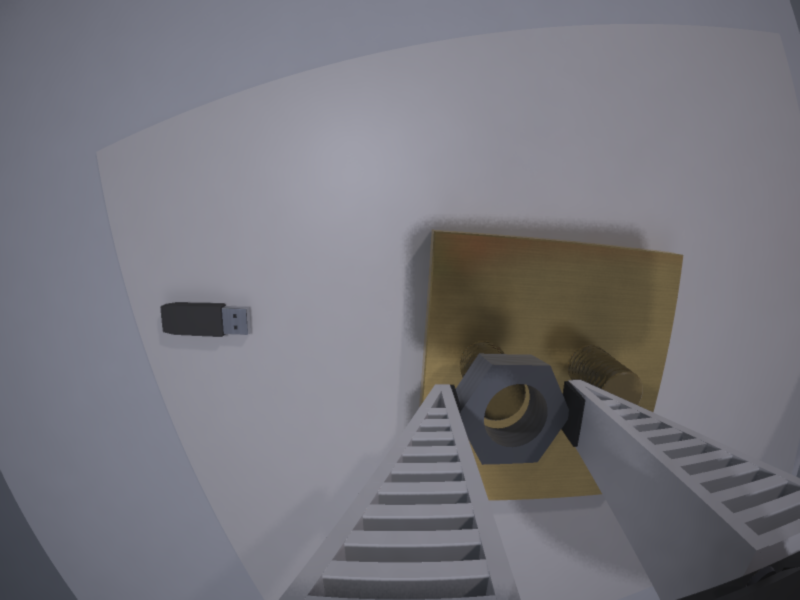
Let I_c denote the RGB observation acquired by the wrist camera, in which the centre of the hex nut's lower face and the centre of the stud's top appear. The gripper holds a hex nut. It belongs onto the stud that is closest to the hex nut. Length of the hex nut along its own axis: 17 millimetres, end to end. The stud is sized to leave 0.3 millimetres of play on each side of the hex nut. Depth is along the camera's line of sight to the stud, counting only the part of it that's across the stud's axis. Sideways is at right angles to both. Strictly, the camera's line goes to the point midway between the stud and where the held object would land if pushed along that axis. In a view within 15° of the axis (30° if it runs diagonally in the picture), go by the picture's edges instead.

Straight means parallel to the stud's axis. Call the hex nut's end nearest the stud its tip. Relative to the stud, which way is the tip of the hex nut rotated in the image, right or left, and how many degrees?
Left, 6.6 degrees

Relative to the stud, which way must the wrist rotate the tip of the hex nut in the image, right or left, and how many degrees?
Right, 6.6 degrees

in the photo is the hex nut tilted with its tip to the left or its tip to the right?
left

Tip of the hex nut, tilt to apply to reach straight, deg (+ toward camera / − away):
5.1°

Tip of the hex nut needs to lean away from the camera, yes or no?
No
